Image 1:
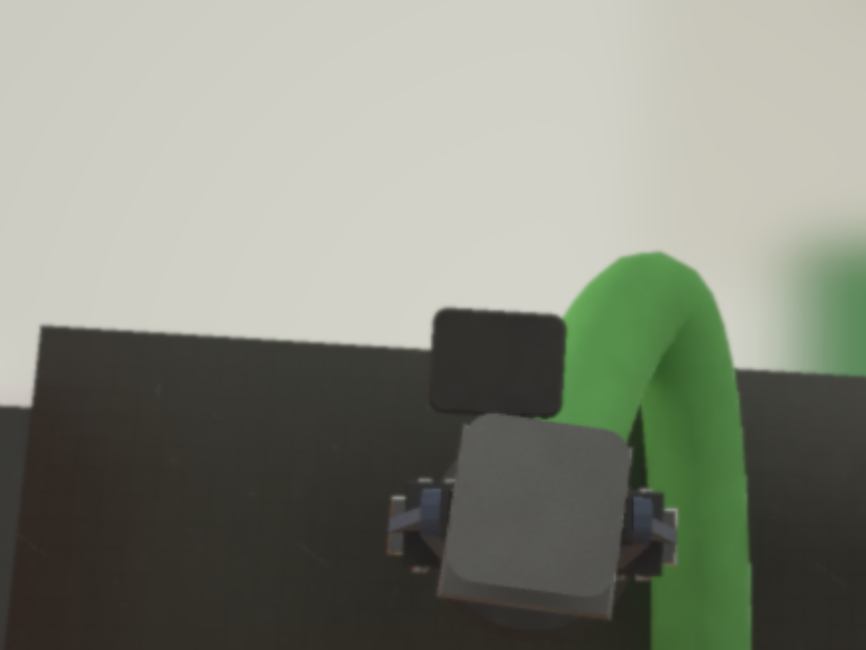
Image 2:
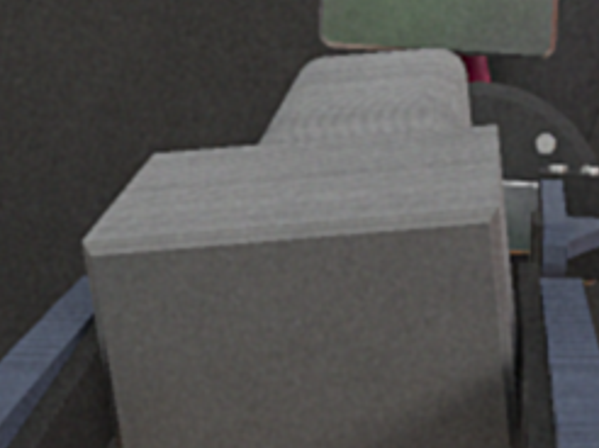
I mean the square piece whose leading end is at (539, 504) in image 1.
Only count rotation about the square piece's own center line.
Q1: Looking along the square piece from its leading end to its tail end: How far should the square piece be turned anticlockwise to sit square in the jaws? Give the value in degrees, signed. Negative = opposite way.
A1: +5.5
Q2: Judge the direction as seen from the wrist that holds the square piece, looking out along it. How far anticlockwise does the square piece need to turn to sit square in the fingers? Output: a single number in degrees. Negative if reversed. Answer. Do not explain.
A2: -5.5
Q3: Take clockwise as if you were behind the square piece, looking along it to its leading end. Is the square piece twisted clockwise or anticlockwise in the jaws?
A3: Anticlockwise
